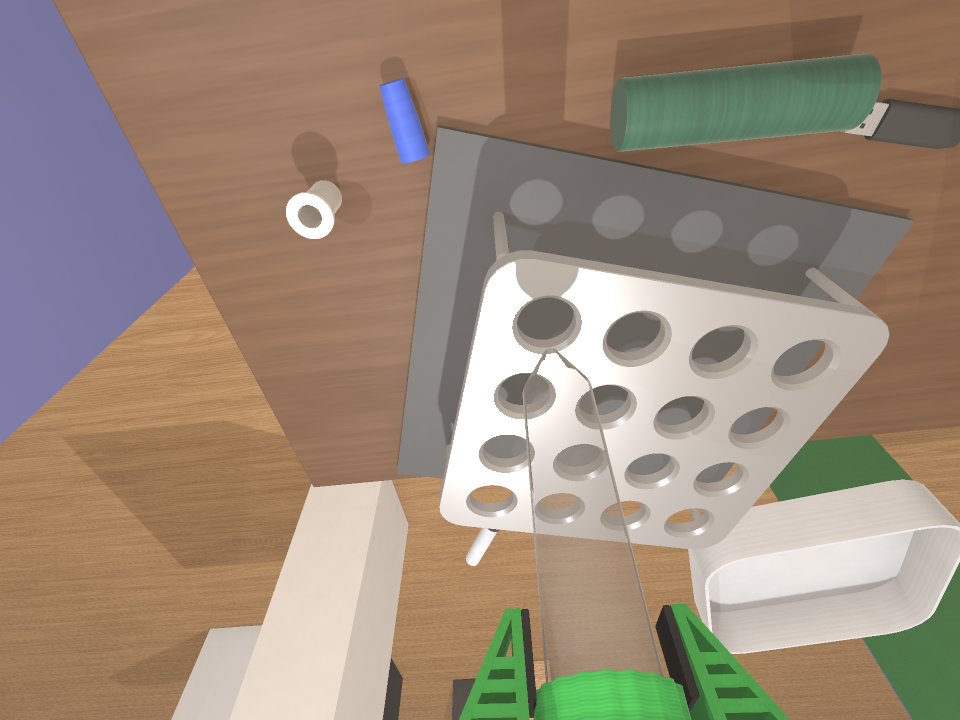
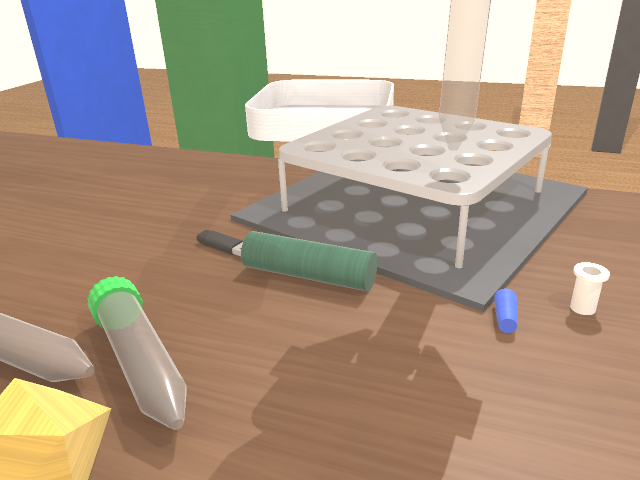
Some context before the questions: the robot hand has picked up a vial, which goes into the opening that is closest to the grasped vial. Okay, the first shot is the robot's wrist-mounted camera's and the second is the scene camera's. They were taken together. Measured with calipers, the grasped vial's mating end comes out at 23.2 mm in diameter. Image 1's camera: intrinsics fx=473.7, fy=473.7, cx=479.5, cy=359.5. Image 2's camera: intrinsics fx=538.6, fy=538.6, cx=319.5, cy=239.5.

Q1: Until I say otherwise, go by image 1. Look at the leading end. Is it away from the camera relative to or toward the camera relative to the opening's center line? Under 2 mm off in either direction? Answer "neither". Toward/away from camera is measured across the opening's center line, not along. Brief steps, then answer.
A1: Image 1: leading end at [550, 354], opening at [546, 326]
Image 2: leading end at [453, 149], opening at [449, 175]
Let g be the gap along the axis, d the offset away from image 1's camera, and s the offset to the right in image 1
s ≈ -0.9 mm
In image 1 it looks 10.5 mm out along the axis: 0.55 g + 0.83 d = 10.5
In image 2 it looks 17.3 mm out along the axis: 0.93 g + 0.36 d = 17.3
Solving: g = 18.4 mm, d = 0.4 mm
So: neither

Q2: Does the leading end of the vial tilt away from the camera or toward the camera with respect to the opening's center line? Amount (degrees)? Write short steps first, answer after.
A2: Leading end at [550, 354]
50 mm back along its center line: [568, 463]
If it were straight, that would be at [572, 457]
The difference has a component of 5.2 px away from the camera
At about 2.34 px/mm, that's 5.2 / 2.34 = 2.2 mm
Its rear end leans asin(2.2 / 50) = 3° that way, so its leading end points toward the camera
So: Toward, 3°
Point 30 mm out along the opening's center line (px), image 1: [557, 372]
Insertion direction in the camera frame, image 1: [-0.01, -0.60, 0.80]
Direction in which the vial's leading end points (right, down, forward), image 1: [0.01, -0.64, 0.77]
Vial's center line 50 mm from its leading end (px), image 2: [462, 71]
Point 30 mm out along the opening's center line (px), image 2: [453, 132]
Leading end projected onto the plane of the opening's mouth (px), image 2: [451, 175]
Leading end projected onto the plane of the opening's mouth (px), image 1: [544, 327]

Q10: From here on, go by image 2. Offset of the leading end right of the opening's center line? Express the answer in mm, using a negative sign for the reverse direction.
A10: 0.9

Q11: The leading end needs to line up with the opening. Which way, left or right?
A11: Left
